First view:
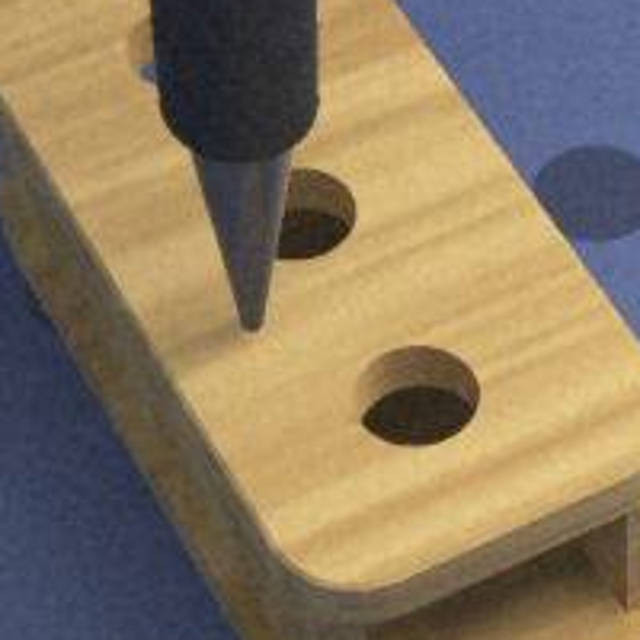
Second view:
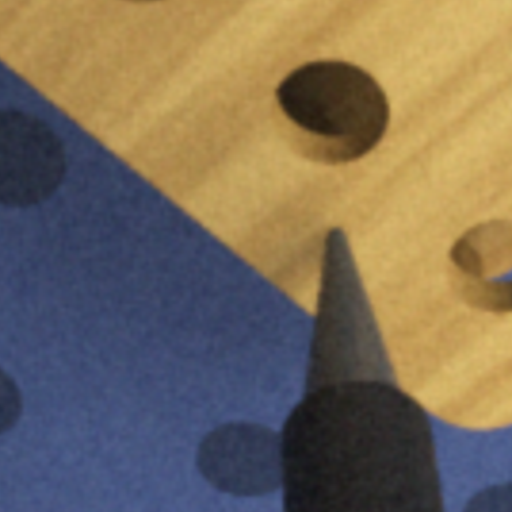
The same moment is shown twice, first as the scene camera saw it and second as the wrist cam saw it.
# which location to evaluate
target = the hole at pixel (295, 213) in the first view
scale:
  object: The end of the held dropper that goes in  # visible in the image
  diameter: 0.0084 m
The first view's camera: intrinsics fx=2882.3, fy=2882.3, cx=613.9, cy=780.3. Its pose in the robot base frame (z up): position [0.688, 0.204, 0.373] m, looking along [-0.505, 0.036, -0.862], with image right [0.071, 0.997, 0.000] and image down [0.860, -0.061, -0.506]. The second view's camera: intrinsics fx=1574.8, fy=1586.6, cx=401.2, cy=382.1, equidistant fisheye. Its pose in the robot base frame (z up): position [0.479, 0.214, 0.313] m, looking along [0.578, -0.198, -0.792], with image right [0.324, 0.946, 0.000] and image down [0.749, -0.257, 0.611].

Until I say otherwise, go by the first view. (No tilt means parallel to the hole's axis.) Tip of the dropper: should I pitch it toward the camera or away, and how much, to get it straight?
Toward, 4°
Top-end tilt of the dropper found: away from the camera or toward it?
The top end is tilted 4° toward the camera.
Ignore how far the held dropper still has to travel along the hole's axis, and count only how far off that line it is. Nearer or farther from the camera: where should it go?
farther
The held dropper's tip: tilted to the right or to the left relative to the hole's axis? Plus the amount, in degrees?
left, 4 degrees
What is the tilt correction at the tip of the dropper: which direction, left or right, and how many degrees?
Right, 4°
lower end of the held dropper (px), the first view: (252, 323)
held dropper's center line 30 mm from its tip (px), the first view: (236, 57)
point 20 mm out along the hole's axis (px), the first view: (269, 27)
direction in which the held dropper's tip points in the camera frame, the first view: [-0.08, 0.45, 0.89]
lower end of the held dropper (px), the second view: (336, 235)
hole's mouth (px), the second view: (329, 112)
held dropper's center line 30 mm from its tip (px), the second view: (360, 481)
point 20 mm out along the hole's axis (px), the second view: (319, 248)
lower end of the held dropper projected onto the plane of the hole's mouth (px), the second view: (336, 233)
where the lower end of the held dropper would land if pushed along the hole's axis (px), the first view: (252, 325)
